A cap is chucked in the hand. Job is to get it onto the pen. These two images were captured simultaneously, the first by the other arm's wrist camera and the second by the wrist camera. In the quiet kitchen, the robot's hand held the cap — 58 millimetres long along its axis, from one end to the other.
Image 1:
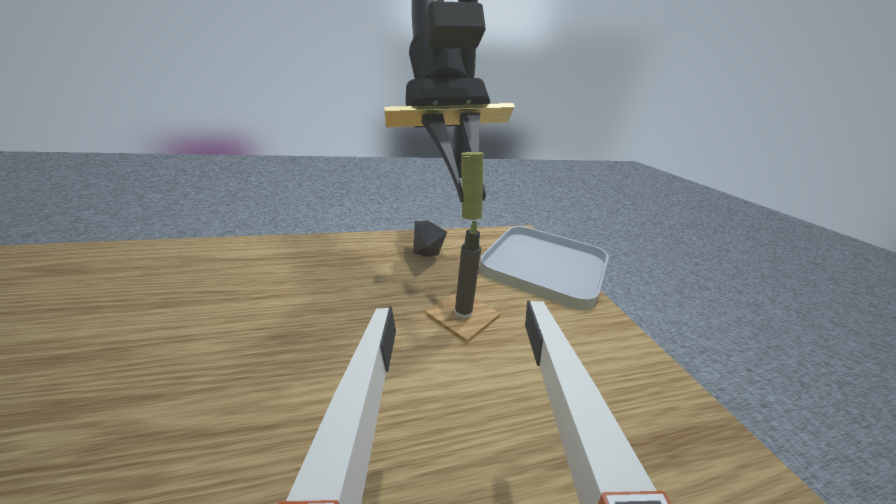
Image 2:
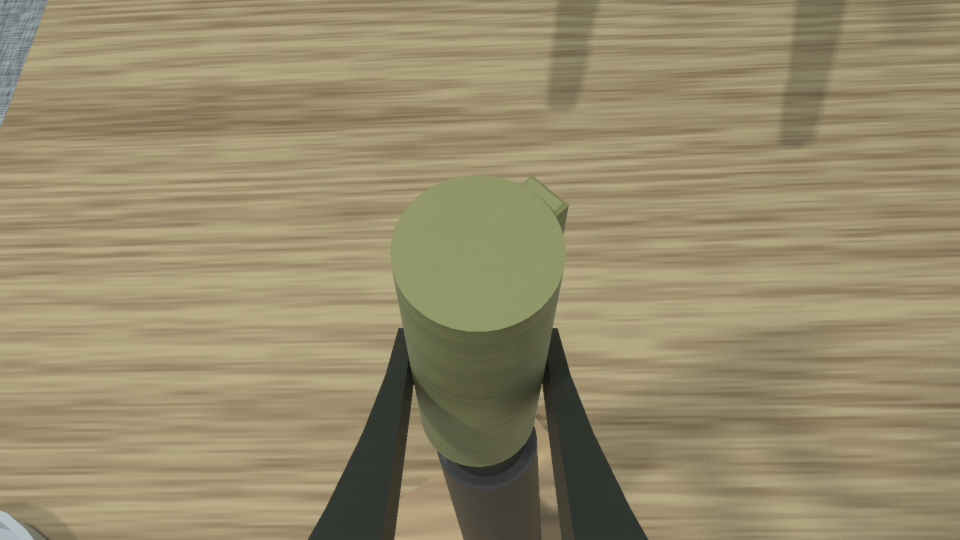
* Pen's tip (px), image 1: (474, 222)
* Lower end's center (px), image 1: (472, 216)
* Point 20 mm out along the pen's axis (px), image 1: (476, 201)
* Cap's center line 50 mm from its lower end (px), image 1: (472, 162)
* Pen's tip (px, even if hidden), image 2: (476, 381)
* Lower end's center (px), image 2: (478, 410)
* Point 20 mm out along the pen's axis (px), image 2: (466, 325)
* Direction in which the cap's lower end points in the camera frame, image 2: [0.00, 0.43, 0.90]
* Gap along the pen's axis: 2.6 mm
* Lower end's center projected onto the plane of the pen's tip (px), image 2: (479, 416)
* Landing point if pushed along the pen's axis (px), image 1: (471, 219)
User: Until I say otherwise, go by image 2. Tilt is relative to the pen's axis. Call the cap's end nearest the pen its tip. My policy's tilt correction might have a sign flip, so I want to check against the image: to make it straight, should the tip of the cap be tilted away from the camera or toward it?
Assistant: The tip should be tilted toward the camera.
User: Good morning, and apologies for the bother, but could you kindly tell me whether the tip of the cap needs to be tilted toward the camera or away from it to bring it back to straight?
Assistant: Toward
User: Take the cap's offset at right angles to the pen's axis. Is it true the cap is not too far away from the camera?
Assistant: Yes
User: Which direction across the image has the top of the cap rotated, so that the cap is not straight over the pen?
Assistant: Right
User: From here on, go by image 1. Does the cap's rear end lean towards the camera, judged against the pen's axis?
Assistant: No
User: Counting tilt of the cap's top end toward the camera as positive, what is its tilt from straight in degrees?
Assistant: -4°
